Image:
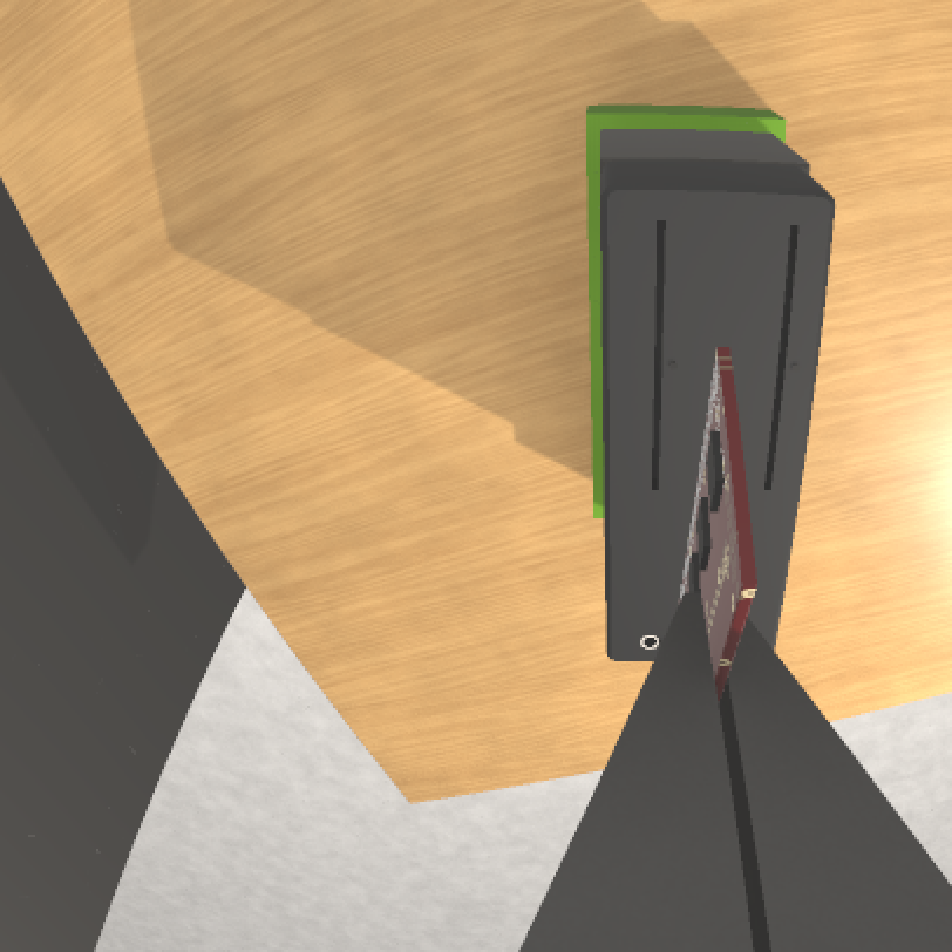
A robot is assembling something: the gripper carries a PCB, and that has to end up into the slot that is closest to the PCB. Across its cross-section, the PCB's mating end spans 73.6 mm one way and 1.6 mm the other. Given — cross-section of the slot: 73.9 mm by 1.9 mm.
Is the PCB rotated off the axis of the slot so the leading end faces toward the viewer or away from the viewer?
toward
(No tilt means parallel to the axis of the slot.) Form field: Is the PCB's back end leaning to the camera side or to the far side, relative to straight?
The back end leans 20° to the far side.
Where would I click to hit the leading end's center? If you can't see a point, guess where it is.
[697, 512]
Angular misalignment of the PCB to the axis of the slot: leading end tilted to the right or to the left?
right
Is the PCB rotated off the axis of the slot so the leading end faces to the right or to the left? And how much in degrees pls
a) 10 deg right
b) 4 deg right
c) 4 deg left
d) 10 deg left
b
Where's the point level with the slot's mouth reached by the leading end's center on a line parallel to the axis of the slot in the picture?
[666, 328]
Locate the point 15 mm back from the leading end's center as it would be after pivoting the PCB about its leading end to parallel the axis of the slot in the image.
[706, 571]
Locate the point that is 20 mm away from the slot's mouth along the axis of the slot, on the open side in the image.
[663, 401]
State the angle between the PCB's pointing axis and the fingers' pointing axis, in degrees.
21 deg
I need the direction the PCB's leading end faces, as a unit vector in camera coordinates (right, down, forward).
[0.00, -0.87, 0.49]
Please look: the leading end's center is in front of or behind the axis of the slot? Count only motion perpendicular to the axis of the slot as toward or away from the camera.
in front
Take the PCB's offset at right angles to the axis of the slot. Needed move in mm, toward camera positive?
-9 mm
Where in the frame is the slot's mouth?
[658, 365]
